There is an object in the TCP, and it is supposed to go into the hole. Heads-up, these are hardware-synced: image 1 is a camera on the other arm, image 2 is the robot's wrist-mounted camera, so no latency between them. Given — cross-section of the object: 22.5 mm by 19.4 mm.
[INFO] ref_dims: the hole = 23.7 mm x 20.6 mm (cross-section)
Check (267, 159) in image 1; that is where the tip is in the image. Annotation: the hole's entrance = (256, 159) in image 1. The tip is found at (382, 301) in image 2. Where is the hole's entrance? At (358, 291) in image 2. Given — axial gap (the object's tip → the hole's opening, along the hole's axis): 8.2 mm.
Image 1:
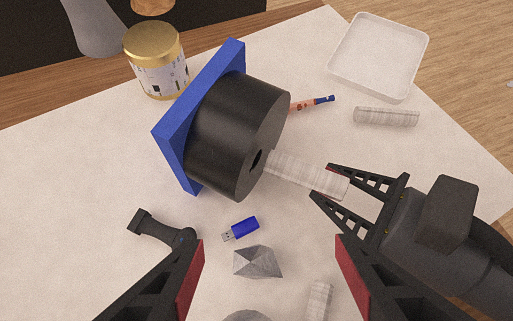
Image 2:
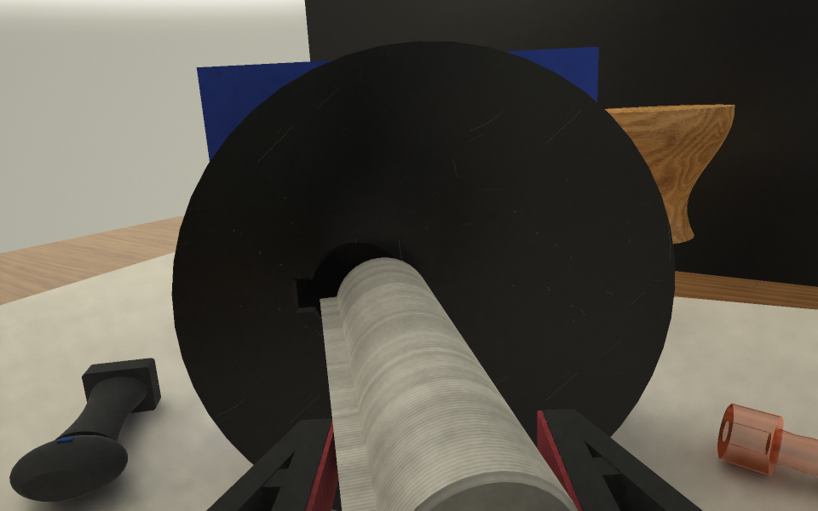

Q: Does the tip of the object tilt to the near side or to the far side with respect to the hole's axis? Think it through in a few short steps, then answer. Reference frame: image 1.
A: If it were straight, the object would be seen about 81° from end-on
It's seen about 84° from end-on
Its rear end leans 84 - 81 = 3° to the far side, so its tip points to the near side
So: near side
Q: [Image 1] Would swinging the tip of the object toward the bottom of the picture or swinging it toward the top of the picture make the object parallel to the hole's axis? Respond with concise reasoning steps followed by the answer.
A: Tip at (267, 159)
50 mm back along its center line: (319, 178)
If it were straight, that would be at (318, 183)
The difference has a component of 4.5 px toward the top of the picture
At about 1.14 px/mm, that's 4.5 / 1.14 = 3.9 mm
Its rear end leans asin(3.9 / 50) = 4° that way, so its tip points toward the bottom of the picture
So: up
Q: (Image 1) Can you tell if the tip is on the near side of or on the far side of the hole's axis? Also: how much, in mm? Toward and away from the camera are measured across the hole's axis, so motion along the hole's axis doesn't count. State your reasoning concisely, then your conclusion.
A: Image 1: tip at (267, 159), hole at (256, 159)
Image 2: tip at (382, 301), hole at (358, 291)
Let g be the gap along the axis, d the offset away from image 1's camera, and s the offset downward in image 1
s ≈ -4.6 mm
In image 1 it looks 8.5 mm out along the axis: 0.98 g + 0.2 d = 8.5
In image 2 it looks 2.1 mm out along the axis: 0.3 g + 0.82 d + 0.49 s = 2.1
Solving: g = 8.2 mm, d = 2.3 mm
So: 2.3 mm to the far side
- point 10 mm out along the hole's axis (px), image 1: (266, 164)
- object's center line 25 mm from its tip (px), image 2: (402, 350)
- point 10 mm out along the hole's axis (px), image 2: (357, 305)
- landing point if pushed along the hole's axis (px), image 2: (381, 289)
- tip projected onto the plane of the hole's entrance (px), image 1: (259, 155)
